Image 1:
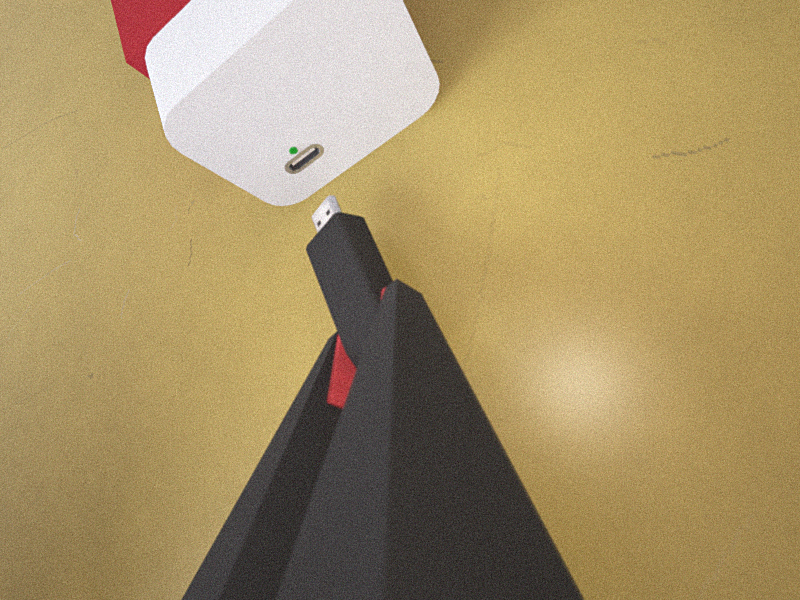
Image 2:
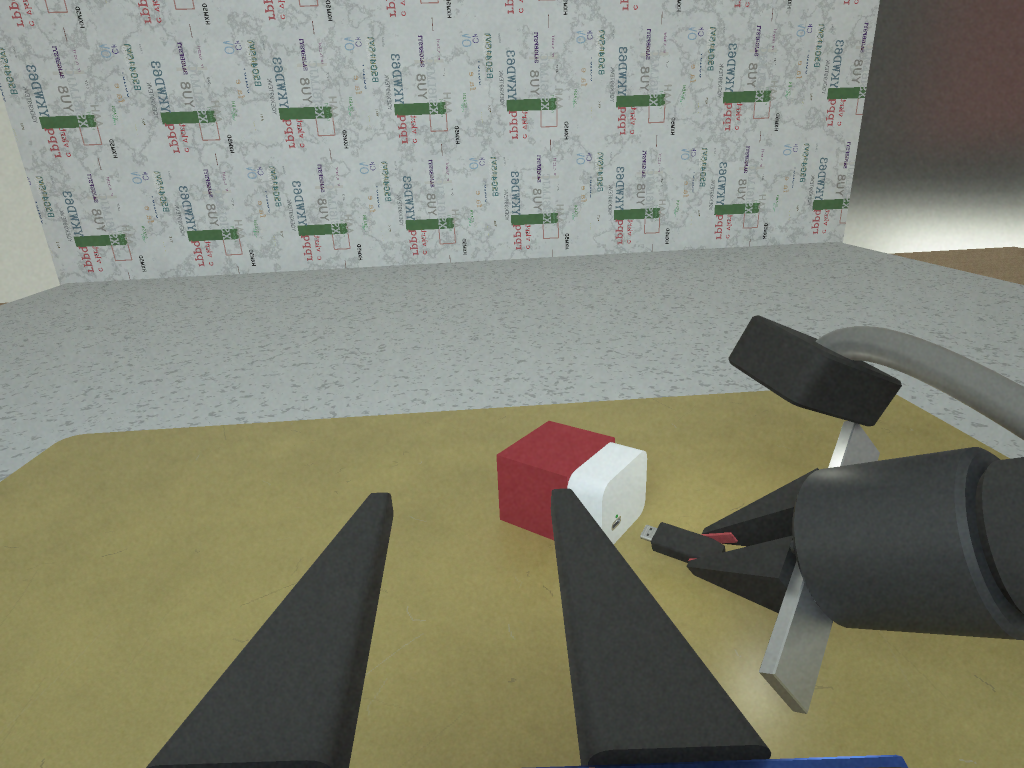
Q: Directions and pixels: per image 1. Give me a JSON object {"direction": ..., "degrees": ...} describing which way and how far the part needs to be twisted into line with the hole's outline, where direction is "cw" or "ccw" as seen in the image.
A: {"direction": "cw", "degrees": 21}
